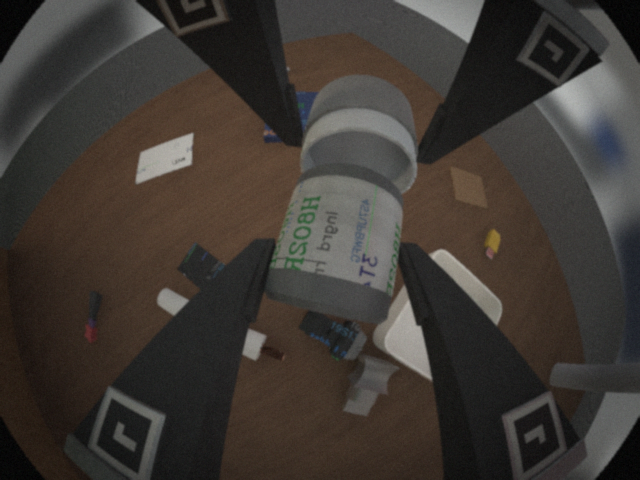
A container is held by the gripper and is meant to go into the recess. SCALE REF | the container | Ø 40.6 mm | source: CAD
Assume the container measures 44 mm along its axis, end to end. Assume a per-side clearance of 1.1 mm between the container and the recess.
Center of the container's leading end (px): (350, 194)
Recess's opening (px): (357, 172)
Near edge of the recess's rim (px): (362, 131)
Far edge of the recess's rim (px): (354, 201)
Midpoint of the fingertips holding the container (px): (336, 245)
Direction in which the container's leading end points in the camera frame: [0.23, -0.92, 0.31]
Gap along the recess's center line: 9 mm
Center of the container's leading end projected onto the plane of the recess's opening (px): (352, 176)
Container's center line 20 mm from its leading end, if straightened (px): (344, 243)
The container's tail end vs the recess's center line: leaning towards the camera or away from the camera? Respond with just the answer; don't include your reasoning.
Away
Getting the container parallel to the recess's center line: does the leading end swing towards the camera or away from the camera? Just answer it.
Away
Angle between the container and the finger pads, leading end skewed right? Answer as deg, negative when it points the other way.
11.3
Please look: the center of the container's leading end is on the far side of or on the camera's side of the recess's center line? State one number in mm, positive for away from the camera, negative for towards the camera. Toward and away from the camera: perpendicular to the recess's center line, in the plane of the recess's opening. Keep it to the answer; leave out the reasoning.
2
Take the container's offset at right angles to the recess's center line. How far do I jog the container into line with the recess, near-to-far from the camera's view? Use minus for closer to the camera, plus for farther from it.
-2 mm
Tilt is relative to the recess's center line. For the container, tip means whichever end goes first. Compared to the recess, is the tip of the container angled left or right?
Right.
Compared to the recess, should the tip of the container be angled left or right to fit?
Left.
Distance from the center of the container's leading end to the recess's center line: 3 mm
